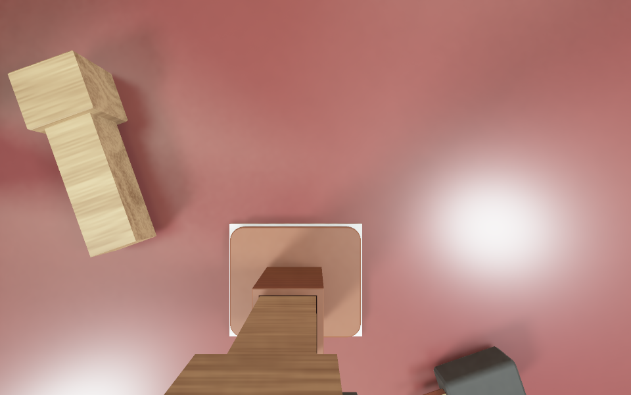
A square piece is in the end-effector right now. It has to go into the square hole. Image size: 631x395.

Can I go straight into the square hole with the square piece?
Yes. It's lined up and straight, so guide it straight in.
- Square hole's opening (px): [287, 324]
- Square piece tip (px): [287, 324]
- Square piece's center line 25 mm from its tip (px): [283, 343]
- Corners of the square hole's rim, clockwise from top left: [258, 295], [317, 295], [317, 353], [258, 354]
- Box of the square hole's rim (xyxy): [258, 295, 317, 354]
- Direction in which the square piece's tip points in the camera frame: [0.00, 0.00, 1.00]
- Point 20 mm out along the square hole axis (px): [284, 339]
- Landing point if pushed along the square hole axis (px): [287, 324]
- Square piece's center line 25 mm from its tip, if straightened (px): [283, 343]
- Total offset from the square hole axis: 0 mm
